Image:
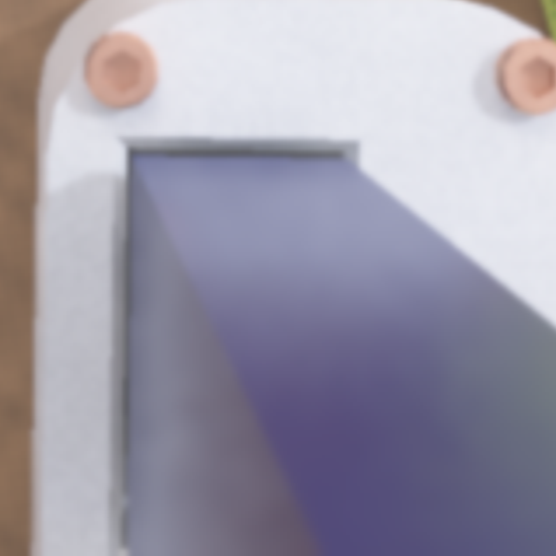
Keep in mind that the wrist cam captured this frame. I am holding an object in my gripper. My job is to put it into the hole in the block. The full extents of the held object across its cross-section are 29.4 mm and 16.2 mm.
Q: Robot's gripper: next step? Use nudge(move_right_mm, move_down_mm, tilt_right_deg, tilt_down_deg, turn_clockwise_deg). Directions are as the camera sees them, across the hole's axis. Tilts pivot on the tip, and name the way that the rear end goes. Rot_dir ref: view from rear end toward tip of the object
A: nudge(0.0, 0.1, 0, 0, 0)
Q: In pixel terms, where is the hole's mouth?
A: (235, 351)
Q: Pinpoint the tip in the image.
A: (236, 354)
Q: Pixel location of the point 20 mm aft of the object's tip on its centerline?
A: (272, 426)
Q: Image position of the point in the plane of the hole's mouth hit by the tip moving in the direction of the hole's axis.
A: (235, 350)
